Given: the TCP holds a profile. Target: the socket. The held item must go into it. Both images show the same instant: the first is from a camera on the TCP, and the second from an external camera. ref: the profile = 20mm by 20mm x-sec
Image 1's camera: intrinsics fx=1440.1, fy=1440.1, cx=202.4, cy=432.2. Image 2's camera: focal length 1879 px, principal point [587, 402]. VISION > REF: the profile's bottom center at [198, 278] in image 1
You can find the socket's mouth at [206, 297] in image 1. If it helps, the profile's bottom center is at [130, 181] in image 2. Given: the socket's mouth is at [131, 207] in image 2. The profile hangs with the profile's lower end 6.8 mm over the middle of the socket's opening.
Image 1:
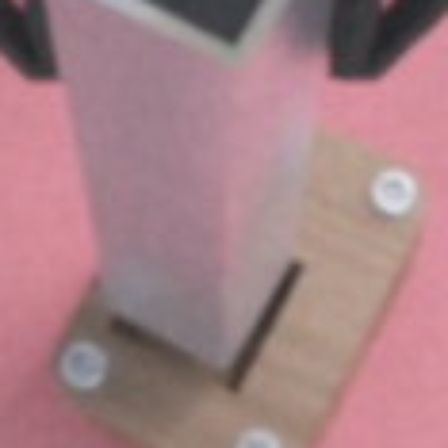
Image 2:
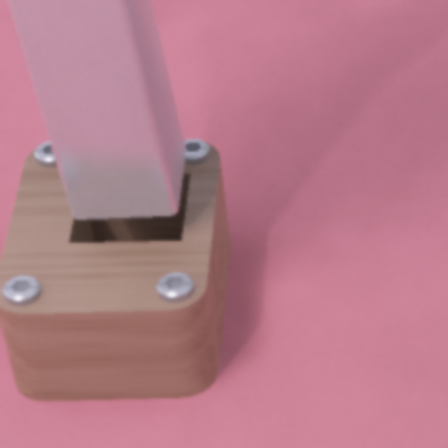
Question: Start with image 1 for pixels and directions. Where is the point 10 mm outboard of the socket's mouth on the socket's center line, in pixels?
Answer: [199, 277]
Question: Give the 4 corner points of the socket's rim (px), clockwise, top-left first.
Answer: [175, 203], [306, 265], [237, 395], [106, 329]
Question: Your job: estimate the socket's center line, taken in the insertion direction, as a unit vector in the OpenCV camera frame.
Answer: [0.09, 0.18, 0.98]
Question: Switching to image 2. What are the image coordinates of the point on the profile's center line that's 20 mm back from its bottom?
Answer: [109, 101]
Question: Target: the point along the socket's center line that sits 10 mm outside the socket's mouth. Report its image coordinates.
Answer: [124, 166]
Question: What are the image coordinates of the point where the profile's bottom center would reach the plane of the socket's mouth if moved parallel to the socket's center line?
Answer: [134, 209]
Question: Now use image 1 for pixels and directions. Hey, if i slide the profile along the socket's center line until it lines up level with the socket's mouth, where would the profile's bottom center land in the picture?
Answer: [203, 292]
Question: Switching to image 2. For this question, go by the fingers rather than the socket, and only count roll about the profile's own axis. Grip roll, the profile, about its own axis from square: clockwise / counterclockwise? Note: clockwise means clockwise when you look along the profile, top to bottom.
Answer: Clockwise
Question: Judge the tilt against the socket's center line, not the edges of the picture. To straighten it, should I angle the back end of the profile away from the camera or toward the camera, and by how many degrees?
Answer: Away from the camera, 4.7 degrees
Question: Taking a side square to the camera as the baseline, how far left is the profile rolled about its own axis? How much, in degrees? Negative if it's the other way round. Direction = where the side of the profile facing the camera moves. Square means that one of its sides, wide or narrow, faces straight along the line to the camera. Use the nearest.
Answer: 15.9
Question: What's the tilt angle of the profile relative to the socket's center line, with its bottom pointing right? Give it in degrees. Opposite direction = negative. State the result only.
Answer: 4.0
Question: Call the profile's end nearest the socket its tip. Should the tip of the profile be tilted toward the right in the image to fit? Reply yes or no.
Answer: no
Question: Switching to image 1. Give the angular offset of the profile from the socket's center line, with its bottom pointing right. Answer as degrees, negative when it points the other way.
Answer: -5.9
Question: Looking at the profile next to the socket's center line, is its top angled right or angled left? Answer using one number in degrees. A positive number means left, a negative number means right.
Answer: -5.9
